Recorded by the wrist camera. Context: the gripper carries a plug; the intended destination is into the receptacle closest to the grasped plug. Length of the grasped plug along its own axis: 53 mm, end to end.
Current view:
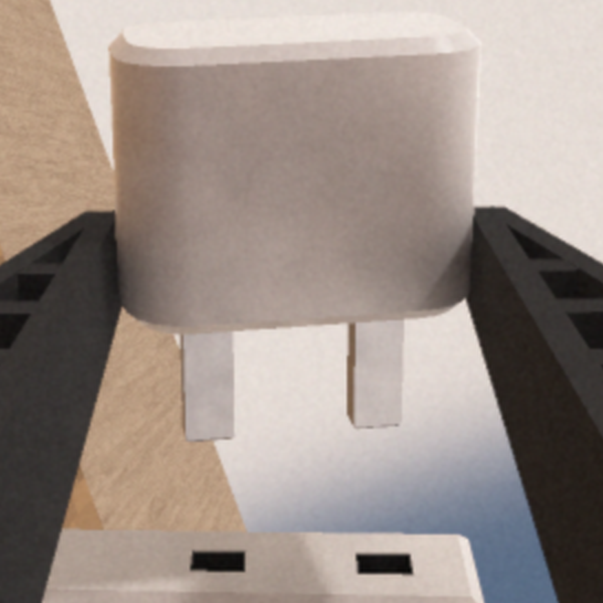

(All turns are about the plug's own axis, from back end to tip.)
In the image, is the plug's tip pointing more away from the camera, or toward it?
Away
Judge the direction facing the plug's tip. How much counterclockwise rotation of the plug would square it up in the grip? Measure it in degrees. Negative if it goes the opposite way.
12
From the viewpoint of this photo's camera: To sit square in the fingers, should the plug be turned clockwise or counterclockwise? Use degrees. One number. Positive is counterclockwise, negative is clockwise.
-12
